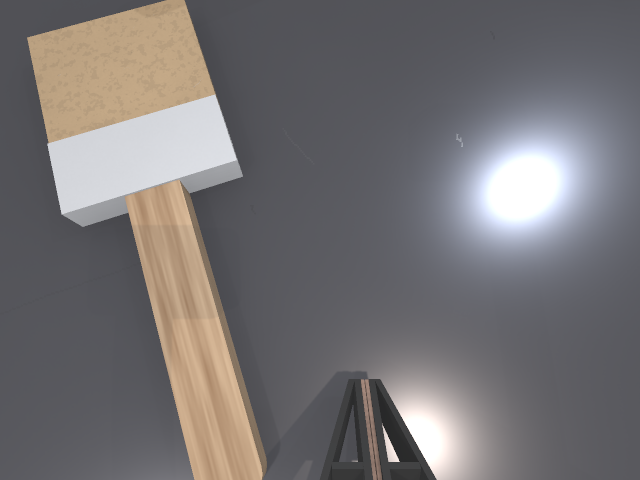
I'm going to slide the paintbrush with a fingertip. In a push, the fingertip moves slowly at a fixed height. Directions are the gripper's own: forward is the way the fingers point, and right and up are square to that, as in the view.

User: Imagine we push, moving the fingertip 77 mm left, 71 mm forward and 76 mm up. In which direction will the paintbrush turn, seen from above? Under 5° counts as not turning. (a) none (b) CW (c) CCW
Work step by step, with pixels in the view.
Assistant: The push goes from [363, 390] to [140, 82].
In the view, it goes mostly up.
The center of mass is at [153, 177].
The push's line passes right of the center of mass.
Pushing up, right of the center of mass, turns it counterclockwise.
Answer: c
